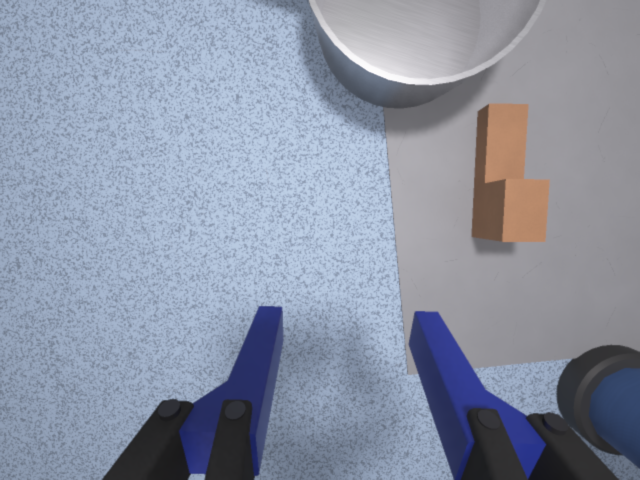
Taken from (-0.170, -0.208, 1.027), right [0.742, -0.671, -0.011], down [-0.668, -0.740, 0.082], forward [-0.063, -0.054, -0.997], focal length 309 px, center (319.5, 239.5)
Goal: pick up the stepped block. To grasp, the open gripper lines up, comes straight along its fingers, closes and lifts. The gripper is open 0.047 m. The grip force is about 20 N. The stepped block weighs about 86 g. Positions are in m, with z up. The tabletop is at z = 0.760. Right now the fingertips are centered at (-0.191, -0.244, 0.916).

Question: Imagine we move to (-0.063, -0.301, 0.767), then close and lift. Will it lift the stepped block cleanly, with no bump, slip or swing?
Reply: Yes.
